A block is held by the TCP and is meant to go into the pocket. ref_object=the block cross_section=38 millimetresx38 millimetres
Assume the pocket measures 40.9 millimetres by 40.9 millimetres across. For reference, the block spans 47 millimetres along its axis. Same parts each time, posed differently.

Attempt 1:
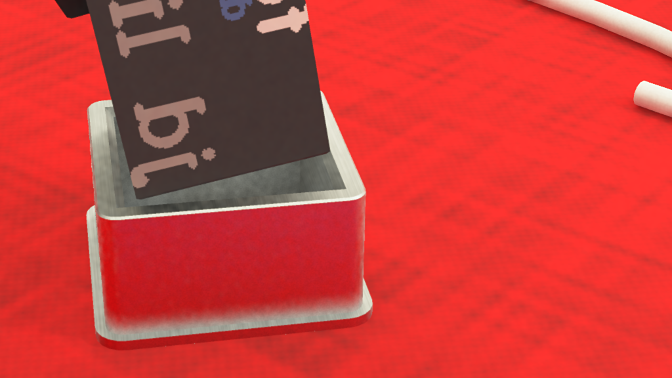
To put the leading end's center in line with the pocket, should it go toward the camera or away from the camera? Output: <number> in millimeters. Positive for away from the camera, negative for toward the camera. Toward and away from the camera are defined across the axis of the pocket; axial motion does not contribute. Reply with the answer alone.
2

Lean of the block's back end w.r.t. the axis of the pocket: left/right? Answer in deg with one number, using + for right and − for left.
-9

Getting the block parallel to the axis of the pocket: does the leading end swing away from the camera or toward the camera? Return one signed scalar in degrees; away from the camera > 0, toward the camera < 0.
-1

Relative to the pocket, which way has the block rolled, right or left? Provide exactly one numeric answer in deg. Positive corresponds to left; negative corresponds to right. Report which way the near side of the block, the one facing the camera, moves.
-3

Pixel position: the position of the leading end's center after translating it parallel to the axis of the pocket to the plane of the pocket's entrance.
(219, 151)

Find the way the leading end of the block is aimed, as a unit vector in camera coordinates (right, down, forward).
[0.14, 0.85, 0.50]

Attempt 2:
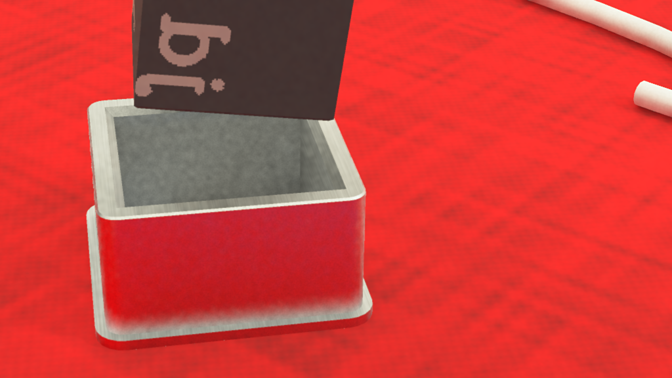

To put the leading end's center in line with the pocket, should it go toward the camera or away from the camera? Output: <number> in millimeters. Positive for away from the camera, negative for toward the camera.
-2

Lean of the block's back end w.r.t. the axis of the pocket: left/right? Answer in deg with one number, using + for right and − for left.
8

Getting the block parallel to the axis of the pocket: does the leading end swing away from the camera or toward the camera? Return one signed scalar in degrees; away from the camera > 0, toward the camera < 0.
-2

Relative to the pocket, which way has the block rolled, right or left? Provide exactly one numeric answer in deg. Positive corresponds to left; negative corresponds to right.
3

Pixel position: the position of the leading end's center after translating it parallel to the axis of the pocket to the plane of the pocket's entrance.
(229, 141)

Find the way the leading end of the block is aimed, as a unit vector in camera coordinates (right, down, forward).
[-0.15, 0.85, 0.50]

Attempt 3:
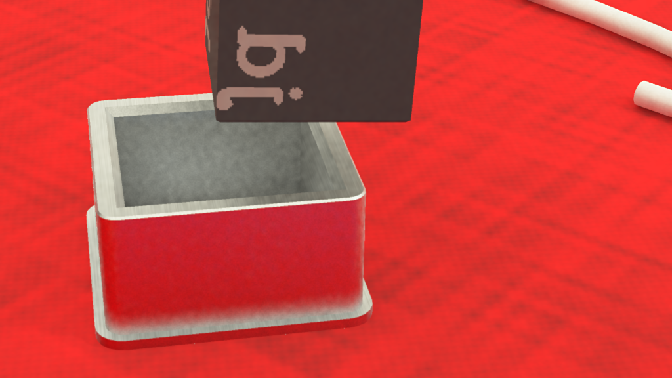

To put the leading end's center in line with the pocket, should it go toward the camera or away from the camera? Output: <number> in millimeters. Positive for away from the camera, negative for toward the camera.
-6

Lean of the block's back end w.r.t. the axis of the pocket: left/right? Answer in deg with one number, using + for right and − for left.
3

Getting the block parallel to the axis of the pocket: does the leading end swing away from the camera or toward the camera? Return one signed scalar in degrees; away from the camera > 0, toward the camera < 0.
0

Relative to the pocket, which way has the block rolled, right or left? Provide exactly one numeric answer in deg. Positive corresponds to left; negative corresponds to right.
3

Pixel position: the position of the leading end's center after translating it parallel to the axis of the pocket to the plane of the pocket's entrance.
(302, 132)

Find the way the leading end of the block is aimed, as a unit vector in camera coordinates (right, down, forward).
[-0.07, 0.88, 0.48]

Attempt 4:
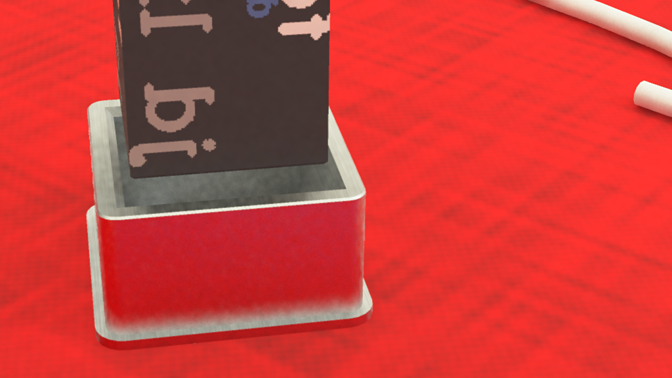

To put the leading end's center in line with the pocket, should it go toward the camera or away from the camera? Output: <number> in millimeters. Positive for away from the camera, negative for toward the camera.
0

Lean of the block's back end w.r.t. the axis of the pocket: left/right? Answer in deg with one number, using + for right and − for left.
0

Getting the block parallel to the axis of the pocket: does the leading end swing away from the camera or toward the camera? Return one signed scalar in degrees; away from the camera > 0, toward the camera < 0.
0

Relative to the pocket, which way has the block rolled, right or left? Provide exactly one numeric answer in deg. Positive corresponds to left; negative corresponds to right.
0

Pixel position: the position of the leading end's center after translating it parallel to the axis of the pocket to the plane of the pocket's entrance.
(219, 145)

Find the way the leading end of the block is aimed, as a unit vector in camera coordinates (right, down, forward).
[-0.02, 0.87, 0.49]

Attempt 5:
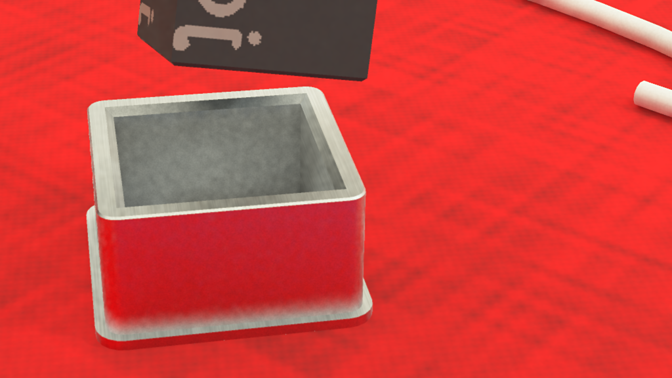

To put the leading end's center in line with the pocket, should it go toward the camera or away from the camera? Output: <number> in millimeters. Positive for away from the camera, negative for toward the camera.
-1

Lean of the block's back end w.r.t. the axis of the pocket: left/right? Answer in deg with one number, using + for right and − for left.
8

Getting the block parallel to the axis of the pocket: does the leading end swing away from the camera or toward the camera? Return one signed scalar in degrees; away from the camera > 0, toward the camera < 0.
17

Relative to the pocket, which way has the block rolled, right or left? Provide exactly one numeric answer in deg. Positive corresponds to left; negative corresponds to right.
-5

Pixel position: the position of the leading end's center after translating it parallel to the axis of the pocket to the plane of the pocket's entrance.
(248, 143)

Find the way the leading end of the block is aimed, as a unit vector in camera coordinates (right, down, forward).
[-0.13, 0.97, 0.20]

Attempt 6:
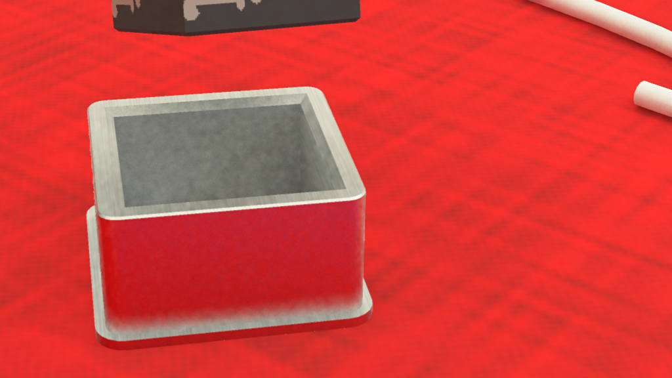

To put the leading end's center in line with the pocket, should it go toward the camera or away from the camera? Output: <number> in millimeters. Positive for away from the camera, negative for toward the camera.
-12

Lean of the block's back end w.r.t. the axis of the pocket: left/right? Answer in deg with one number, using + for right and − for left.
-2

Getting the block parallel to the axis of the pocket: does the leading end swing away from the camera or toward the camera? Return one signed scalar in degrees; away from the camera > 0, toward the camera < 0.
19

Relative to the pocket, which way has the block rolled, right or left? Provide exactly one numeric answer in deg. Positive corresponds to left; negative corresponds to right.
-19

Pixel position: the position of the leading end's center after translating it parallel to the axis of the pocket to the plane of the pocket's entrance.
(236, 120)

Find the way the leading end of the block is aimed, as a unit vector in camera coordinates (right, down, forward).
[0.06, 0.98, 0.17]

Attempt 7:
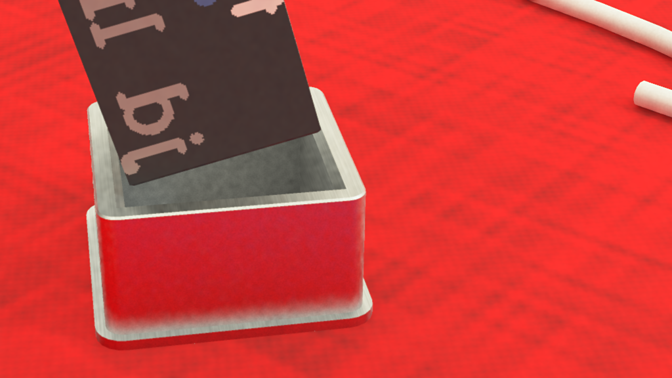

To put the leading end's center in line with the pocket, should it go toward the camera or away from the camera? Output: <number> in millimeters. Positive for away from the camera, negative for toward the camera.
0

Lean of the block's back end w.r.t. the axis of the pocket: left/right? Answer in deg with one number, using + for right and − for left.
-15

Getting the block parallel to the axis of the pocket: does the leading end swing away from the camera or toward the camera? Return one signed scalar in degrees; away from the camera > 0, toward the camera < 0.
-2

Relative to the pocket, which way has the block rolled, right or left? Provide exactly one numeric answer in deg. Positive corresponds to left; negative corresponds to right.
3

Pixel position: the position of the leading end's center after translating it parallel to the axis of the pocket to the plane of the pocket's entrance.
(220, 146)

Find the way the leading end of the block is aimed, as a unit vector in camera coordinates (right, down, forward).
[0.24, 0.82, 0.52]

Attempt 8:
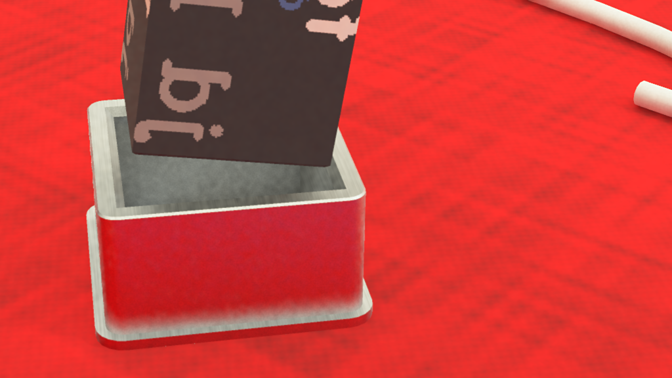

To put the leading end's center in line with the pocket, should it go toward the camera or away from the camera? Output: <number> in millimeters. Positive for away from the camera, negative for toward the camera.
3

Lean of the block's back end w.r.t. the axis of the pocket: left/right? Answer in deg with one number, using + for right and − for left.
9

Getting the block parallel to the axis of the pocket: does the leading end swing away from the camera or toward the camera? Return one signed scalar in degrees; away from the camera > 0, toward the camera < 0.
1

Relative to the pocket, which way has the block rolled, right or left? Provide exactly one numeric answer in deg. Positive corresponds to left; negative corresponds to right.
0

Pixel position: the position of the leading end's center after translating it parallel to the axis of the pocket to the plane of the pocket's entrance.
(221, 151)

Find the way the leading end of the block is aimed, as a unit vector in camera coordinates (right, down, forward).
[-0.18, 0.87, 0.45]
